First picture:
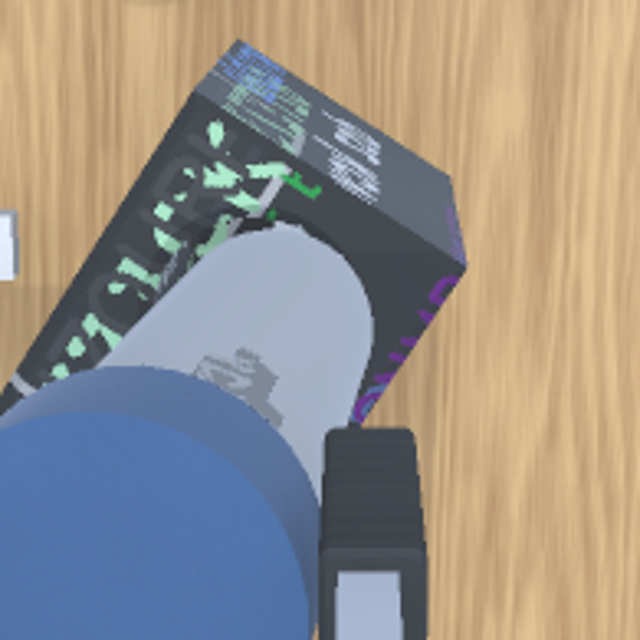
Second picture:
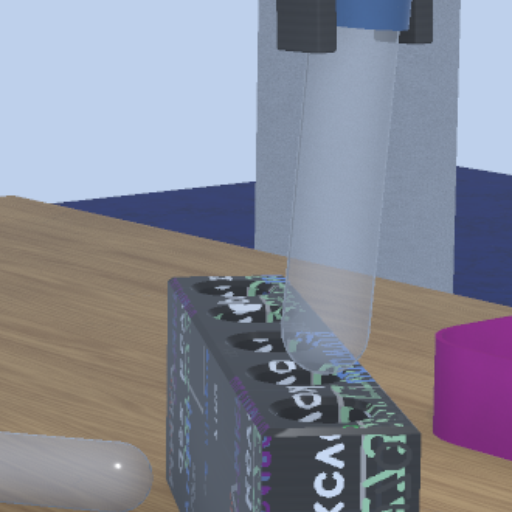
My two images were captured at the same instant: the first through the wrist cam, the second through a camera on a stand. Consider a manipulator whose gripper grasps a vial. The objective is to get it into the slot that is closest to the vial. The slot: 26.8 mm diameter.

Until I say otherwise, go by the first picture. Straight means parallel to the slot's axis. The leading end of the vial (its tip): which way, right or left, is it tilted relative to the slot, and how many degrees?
Right, 3°
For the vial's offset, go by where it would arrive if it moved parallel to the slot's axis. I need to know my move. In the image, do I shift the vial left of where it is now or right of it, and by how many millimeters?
Left of it, 5 mm
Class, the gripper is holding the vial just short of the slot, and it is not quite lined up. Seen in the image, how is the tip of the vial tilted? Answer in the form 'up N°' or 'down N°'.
down 3°
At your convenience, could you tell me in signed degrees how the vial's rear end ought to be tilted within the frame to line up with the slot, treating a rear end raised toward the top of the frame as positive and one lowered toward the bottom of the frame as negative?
-3°
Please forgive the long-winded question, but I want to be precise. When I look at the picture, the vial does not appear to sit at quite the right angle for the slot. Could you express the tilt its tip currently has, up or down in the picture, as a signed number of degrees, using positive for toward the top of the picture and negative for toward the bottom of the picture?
-3°
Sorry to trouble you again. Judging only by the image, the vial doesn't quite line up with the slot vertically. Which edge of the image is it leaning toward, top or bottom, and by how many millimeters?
Top, 4 mm
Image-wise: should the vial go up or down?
Down
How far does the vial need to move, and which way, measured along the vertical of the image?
4 mm toward the bottom
